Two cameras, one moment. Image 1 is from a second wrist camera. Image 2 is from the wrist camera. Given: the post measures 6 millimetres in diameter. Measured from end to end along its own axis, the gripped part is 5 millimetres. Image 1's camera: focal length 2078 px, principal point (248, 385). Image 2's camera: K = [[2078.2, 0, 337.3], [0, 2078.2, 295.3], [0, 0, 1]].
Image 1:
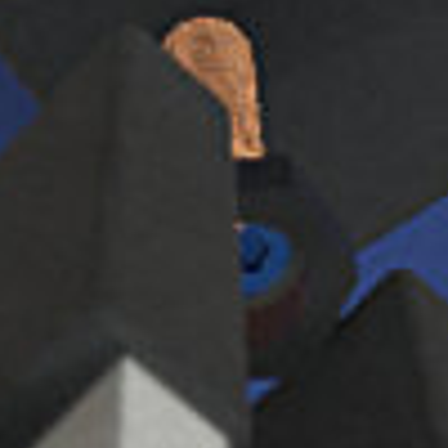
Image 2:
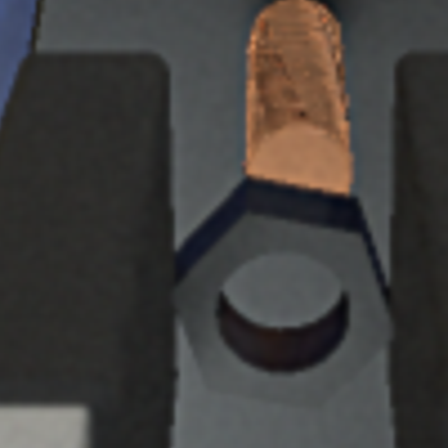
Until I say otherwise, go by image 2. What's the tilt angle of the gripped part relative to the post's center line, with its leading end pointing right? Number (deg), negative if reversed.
0.0
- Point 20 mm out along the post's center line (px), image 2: (302, 341)
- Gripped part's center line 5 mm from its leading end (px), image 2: (283, 313)
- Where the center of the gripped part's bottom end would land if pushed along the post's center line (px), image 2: (282, 196)
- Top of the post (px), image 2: (298, 177)
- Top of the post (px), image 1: (209, 187)
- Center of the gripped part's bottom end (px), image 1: (239, 249)
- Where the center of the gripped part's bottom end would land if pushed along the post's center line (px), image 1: (235, 182)
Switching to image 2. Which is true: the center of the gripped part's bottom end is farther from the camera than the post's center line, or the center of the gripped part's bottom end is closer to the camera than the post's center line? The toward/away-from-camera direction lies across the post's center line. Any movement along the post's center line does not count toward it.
Farther
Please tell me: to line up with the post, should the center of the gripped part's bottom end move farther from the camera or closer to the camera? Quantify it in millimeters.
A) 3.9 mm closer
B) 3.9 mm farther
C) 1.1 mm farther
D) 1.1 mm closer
D
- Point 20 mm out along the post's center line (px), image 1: (213, 338)
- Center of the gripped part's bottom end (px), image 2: (283, 270)
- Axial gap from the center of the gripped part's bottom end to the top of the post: 9.7 mm
